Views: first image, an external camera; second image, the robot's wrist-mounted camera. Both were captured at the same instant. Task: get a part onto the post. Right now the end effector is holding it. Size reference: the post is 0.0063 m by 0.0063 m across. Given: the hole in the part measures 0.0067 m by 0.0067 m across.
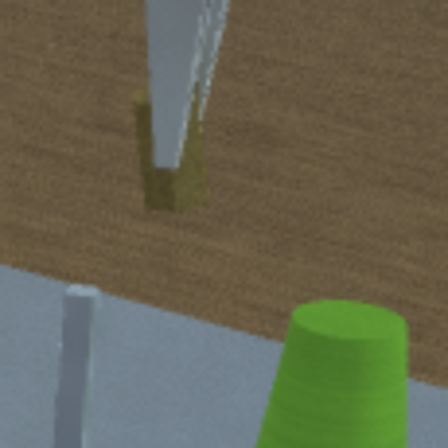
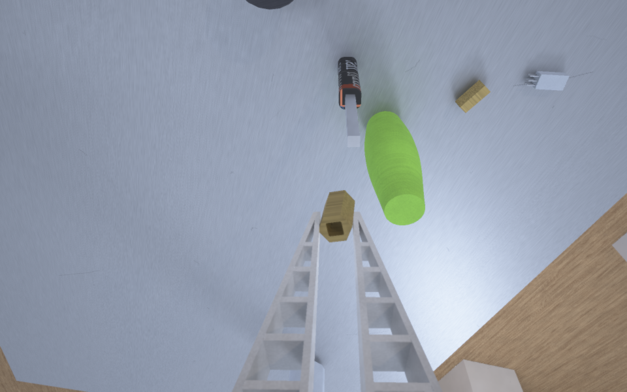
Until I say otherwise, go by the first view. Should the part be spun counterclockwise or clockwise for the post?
Clockwise
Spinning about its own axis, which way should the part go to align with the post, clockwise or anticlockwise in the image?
It should go clockwise.
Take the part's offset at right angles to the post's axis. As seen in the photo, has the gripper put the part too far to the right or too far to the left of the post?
It has put it too far to the right.
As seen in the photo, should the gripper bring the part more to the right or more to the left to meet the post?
It should bring it more to the left.
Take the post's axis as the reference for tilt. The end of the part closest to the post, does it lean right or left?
It leans right.
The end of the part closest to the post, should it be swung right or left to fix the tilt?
It should be swung left.
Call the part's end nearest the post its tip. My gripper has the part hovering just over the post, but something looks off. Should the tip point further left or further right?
Further left.
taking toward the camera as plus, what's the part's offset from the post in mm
+10.8 mm
